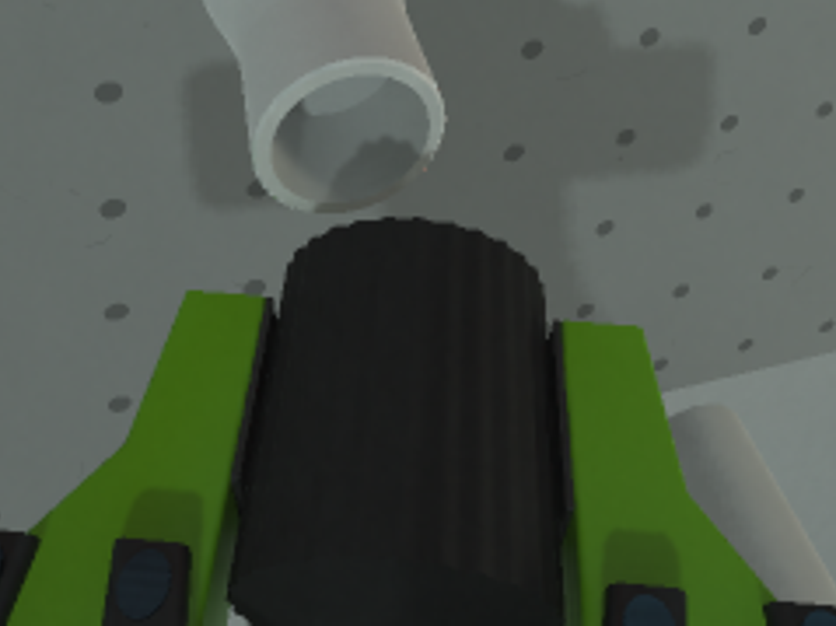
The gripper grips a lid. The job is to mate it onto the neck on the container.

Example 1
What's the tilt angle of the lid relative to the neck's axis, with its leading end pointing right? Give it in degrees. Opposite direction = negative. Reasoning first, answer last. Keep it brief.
Leading end at (414, 289)
20 mm back along its center line: (402, 488)
If it were straight, that would be at (465, 463)
The difference has a component of 68.9 px left
At about 9.89 px/mm, that's 68.9 / 9.89 = 7.0 mm
Its back end leans asin(7.0 / 20) = 20° that way, so its leading end points right
=> 20
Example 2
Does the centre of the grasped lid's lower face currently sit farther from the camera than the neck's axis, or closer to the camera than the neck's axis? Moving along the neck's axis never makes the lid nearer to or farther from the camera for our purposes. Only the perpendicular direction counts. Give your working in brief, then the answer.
Leading end at (414, 289), neck at (352, 141)
Gap along the axis ≈ 11.9 mm
Pushed straight on, it lands at (391, 212)
Its miss has a component of 80.1 px farther from the camera
Scale that way ≈ 5.46 px/mm
Offset = 80.1 / 5.46 = 14.7 mm
=> Farther
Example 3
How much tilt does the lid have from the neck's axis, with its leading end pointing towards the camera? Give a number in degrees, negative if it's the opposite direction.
8
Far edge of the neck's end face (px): (370, 206)
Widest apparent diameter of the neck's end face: 193 px
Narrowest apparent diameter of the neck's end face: 141 px
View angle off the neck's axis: 46°
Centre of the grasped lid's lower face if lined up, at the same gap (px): (372, 216)
